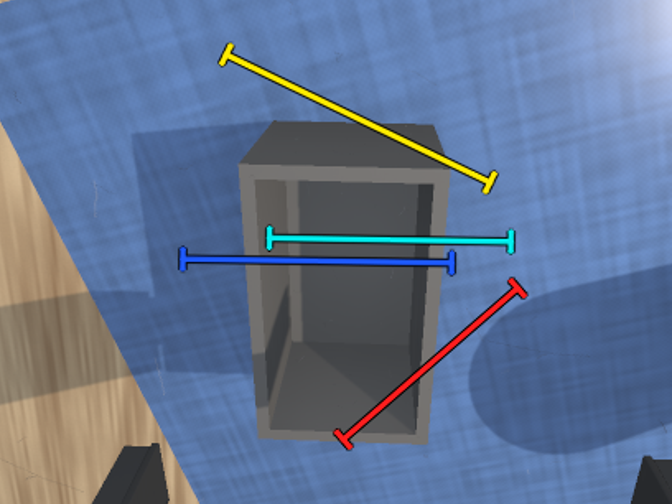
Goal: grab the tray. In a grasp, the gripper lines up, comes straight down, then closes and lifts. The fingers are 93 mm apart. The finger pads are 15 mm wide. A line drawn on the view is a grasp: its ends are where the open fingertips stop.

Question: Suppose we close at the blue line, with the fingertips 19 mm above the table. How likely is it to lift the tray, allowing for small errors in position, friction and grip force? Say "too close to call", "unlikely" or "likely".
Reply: likely
